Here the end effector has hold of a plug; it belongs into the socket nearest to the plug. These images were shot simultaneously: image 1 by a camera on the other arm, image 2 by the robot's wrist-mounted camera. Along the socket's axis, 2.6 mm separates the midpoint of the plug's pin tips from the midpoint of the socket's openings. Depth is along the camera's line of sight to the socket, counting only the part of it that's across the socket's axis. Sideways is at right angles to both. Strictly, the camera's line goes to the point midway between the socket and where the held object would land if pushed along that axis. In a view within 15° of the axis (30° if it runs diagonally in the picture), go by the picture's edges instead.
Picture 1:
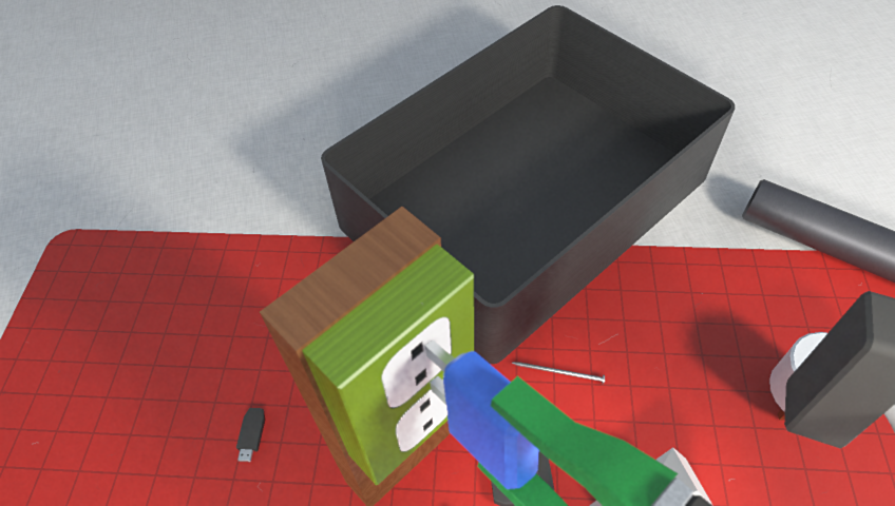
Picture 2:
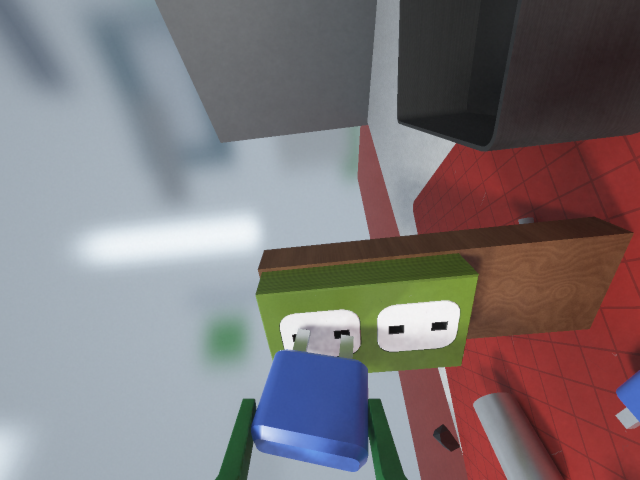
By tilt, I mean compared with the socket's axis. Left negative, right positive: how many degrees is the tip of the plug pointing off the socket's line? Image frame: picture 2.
10°
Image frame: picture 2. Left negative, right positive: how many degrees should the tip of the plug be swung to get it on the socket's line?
-10°
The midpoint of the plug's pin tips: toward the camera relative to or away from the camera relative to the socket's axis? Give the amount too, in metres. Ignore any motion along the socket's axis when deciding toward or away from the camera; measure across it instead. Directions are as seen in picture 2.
toward, 0.004 m
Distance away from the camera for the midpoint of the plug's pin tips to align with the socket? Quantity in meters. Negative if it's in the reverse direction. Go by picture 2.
0.004
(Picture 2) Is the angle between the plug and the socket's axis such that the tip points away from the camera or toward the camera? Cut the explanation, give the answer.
toward
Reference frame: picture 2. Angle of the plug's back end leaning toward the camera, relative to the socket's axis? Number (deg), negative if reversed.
-3
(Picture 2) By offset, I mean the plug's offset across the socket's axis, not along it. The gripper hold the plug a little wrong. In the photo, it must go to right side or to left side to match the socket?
Left side
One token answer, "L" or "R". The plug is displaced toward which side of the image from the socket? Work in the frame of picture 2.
R
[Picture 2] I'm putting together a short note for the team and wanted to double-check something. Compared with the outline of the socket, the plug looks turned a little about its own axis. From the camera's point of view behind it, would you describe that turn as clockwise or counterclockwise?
Clockwise
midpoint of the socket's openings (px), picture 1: [419, 364]
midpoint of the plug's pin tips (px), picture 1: [431, 365]
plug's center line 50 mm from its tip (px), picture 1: [524, 451]
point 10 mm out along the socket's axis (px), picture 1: [437, 381]
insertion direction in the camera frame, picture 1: [-0.69, -0.58, 0.44]
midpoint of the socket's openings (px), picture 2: [321, 336]
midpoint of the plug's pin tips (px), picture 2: [325, 334]
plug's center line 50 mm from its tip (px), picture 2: [306, 450]
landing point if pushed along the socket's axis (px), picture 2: [325, 330]
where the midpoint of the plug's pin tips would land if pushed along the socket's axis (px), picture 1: [426, 361]
